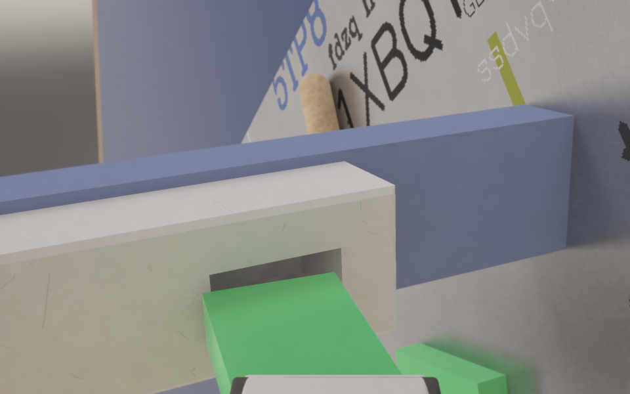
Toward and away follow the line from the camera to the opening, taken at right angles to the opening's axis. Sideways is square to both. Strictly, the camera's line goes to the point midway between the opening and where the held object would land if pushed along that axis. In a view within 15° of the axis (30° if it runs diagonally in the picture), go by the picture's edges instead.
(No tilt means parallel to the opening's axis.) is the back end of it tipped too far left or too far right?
left
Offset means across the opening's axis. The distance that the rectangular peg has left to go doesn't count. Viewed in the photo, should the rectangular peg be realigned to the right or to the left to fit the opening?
Right
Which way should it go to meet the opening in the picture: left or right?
Right
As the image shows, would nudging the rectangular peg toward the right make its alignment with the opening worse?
No
